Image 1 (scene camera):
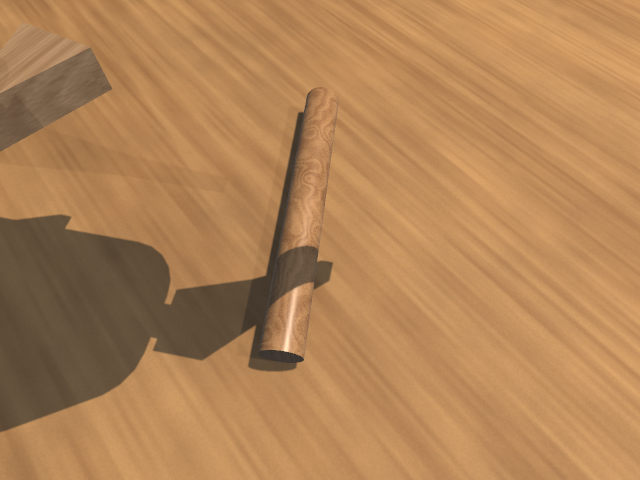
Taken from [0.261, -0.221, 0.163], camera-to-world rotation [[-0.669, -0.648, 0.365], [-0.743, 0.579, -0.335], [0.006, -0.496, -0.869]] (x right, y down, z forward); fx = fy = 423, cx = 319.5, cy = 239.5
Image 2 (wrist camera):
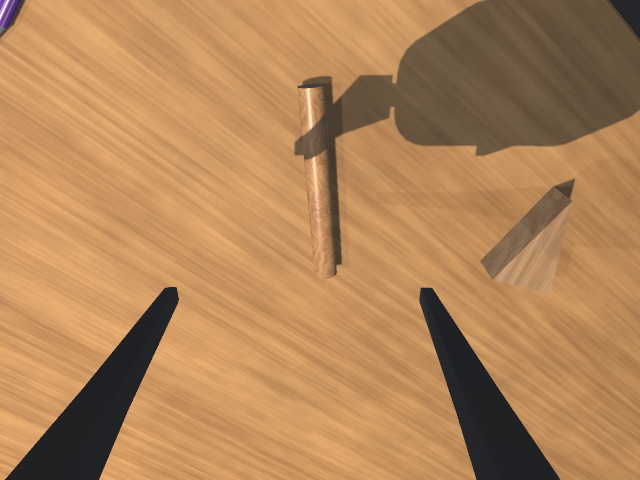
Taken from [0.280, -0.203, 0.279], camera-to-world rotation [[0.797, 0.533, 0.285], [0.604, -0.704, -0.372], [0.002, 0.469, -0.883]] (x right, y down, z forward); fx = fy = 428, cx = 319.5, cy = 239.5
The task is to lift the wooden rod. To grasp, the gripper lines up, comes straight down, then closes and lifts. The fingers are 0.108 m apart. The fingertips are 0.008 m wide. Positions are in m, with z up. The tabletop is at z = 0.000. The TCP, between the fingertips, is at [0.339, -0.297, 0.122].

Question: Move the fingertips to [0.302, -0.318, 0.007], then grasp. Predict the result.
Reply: A finger hits the wooden rod on the way in.
